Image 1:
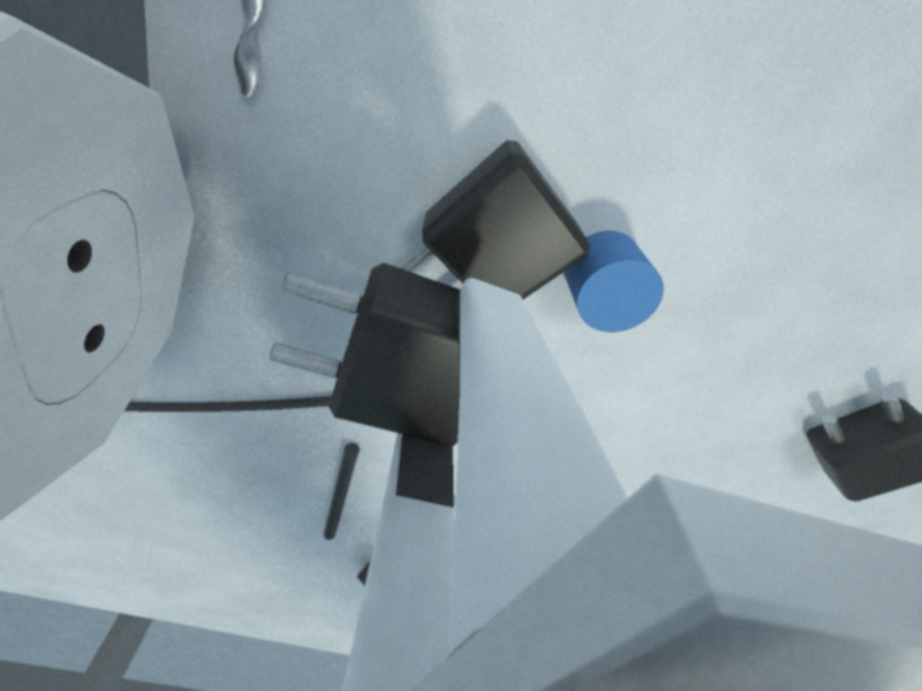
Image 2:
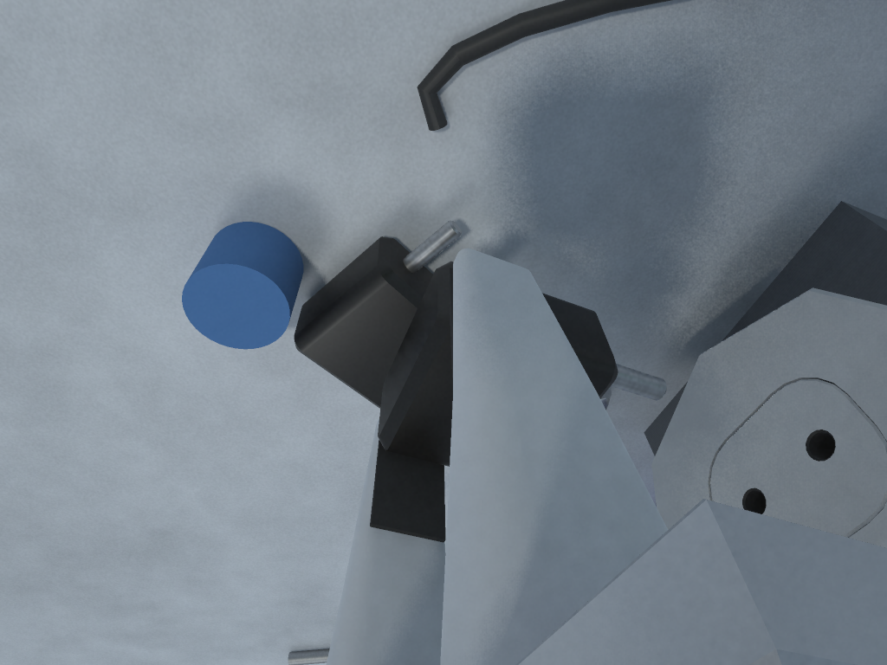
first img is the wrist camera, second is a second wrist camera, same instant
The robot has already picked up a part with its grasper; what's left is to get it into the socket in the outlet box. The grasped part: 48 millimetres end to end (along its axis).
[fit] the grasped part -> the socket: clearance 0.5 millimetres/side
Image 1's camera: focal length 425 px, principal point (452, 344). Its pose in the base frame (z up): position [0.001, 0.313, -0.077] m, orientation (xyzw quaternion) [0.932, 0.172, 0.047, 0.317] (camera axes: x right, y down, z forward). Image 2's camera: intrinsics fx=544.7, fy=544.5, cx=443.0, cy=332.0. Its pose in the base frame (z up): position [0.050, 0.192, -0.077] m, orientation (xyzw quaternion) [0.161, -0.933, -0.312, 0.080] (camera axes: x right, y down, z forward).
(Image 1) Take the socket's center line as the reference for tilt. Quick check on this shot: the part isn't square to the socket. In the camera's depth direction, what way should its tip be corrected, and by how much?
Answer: Away from the camera, 2°

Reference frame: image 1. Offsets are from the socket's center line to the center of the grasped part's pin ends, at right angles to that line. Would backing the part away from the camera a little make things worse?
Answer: Yes

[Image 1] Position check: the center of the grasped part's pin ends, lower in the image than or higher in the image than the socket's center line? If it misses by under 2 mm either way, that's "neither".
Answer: Higher

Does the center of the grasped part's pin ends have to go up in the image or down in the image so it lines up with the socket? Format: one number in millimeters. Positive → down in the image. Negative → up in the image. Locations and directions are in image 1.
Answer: 7.0

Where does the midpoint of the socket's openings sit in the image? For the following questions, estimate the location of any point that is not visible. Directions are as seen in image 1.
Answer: (87, 300)

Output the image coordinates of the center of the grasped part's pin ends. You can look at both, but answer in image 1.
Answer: (278, 318)

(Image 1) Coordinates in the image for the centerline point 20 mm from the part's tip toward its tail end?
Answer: (369, 345)

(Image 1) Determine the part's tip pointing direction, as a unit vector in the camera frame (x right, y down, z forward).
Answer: [-0.93, -0.29, -0.24]

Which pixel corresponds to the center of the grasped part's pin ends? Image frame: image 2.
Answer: (632, 422)

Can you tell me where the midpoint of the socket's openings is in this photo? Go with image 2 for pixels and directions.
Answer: (785, 475)

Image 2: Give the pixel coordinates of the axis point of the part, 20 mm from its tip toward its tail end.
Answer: (544, 396)

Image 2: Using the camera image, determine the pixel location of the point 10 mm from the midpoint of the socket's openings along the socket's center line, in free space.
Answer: (745, 466)

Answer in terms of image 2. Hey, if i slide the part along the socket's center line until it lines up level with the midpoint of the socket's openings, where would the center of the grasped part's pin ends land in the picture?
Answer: (757, 453)

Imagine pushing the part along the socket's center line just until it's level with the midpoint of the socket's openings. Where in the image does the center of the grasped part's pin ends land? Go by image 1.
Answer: (113, 269)
